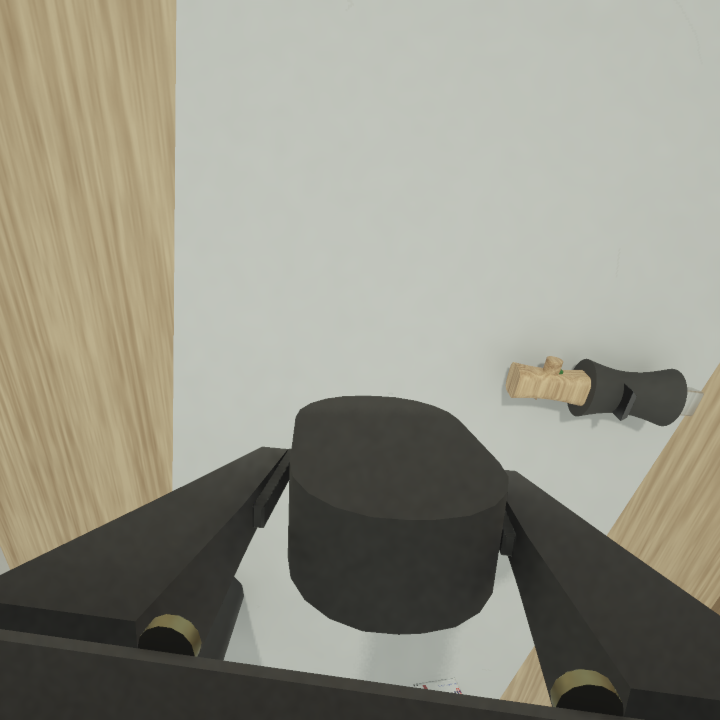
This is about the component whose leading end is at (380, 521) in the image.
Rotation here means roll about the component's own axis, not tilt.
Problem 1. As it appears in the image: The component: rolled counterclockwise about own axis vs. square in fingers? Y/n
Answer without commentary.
Yes
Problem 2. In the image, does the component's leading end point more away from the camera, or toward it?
Away
